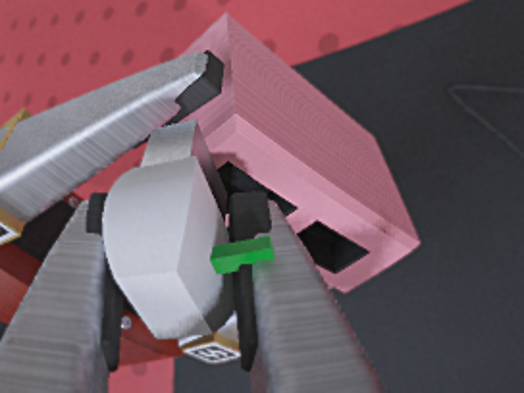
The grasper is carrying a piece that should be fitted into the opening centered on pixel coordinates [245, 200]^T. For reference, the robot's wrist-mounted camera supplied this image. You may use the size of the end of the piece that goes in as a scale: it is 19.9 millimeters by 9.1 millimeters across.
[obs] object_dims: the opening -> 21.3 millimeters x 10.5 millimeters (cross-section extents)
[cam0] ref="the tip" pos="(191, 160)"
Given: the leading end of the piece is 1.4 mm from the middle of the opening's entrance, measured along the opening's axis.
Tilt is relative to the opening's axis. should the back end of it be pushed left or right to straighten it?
right
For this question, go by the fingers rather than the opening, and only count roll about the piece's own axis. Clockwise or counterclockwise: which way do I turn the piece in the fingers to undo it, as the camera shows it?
clockwise
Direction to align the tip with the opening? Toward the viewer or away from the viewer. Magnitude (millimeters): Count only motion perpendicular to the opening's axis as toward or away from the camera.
14 mm away
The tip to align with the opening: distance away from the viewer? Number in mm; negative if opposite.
14
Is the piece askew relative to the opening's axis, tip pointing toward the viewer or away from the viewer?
away
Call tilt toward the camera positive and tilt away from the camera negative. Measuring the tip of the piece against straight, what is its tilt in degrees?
-4.5°
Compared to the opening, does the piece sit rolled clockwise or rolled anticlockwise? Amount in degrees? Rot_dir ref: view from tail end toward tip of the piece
27.9° clockwise
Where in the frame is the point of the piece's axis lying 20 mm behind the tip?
(179, 228)
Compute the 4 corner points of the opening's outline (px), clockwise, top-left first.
(193, 189), (228, 164), (295, 208), (260, 231)
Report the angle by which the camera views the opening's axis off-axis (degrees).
46.0
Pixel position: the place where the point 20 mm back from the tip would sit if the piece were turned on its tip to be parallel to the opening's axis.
(188, 234)
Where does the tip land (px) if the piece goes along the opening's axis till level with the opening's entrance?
(191, 156)
